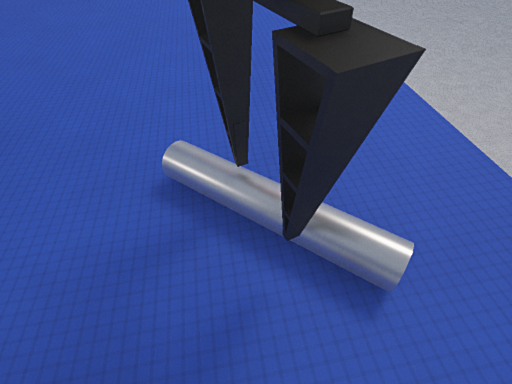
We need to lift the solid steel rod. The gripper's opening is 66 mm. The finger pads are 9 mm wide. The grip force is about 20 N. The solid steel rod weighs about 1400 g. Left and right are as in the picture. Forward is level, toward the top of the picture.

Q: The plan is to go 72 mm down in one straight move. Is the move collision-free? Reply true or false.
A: false
